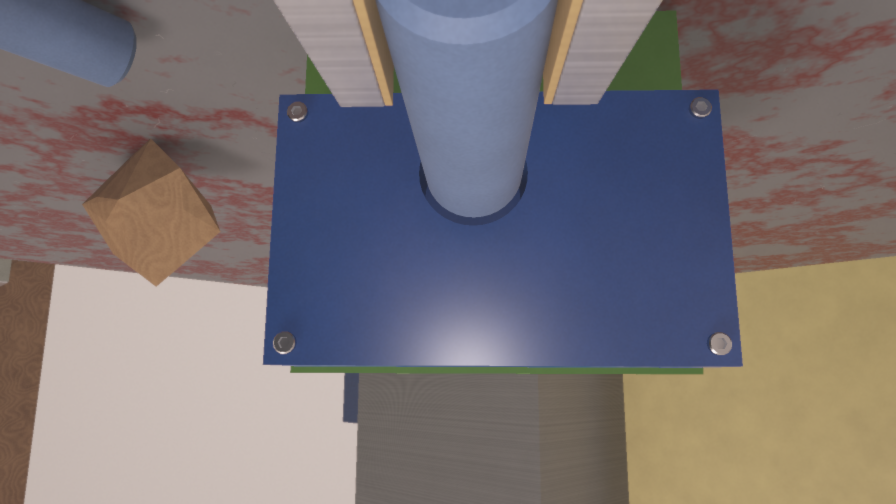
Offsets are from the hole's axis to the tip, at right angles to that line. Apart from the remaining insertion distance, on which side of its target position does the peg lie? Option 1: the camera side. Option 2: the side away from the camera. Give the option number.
1
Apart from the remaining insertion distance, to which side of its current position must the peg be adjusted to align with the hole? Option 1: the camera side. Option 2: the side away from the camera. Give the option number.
2
